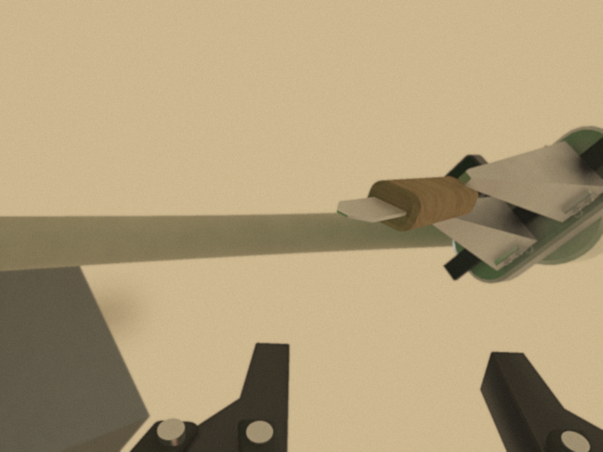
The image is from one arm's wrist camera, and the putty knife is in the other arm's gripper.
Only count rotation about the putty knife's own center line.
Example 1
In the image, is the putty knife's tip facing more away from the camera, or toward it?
toward
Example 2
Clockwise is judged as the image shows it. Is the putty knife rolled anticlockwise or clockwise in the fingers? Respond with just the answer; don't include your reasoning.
anticlockwise
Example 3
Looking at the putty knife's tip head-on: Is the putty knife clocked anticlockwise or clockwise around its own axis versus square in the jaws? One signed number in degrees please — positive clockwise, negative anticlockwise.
-25.5
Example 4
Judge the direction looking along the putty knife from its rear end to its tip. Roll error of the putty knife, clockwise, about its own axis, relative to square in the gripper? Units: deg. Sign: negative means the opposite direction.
25.5
